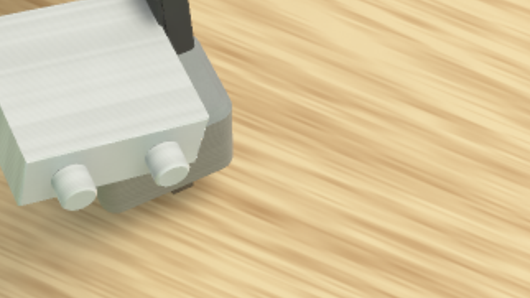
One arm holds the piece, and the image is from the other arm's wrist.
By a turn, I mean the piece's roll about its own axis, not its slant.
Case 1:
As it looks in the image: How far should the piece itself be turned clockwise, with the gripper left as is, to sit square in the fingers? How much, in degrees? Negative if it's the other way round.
-16
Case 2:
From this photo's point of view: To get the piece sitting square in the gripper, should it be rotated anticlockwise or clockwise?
anticlockwise
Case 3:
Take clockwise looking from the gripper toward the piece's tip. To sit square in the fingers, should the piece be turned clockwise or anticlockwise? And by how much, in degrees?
clockwise, 16°
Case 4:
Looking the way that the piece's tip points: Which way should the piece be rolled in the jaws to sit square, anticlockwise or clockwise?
clockwise
